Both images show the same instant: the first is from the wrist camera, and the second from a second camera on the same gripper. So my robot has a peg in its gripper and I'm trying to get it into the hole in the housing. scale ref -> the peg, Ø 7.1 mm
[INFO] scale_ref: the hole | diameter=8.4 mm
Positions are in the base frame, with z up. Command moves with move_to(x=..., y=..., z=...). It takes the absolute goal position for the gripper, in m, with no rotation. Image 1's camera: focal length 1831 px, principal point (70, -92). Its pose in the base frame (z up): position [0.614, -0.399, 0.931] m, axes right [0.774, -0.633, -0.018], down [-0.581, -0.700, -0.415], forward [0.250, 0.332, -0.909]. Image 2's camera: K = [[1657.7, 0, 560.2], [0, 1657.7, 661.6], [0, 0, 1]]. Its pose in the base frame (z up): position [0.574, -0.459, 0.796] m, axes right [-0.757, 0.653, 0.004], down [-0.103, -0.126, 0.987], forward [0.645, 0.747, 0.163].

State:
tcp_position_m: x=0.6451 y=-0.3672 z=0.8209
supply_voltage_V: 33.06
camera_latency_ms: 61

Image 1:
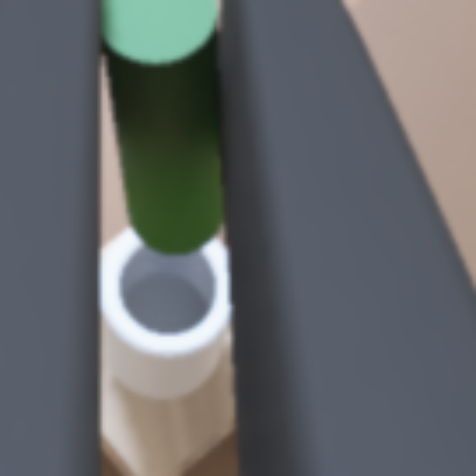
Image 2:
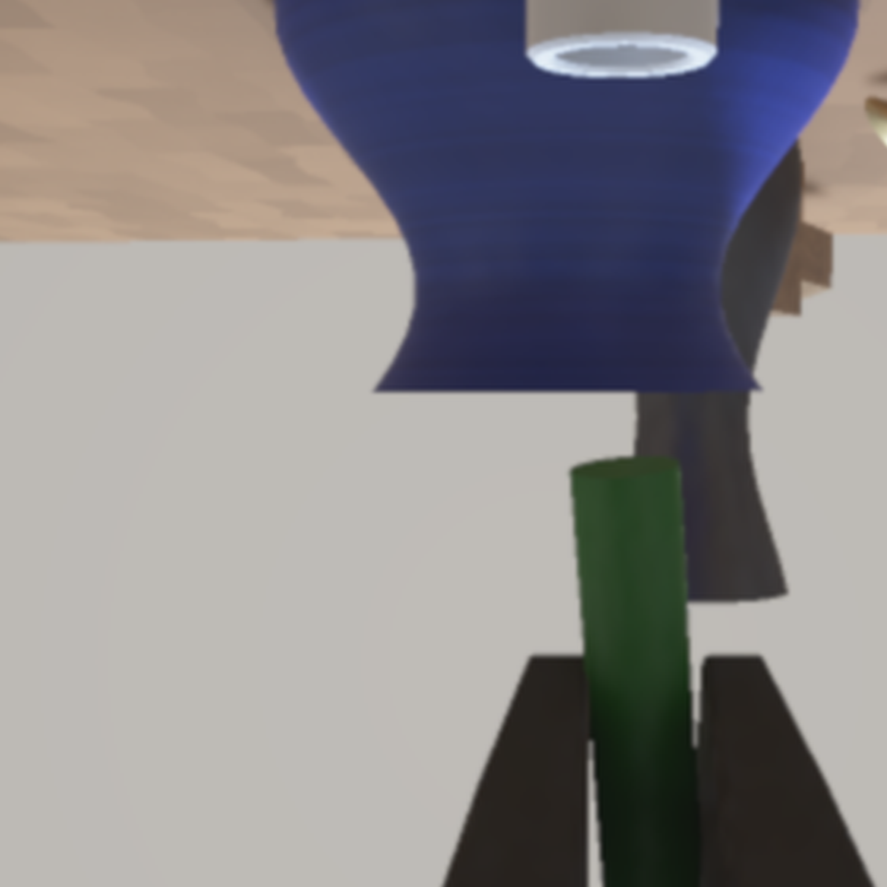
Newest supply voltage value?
33.06 V
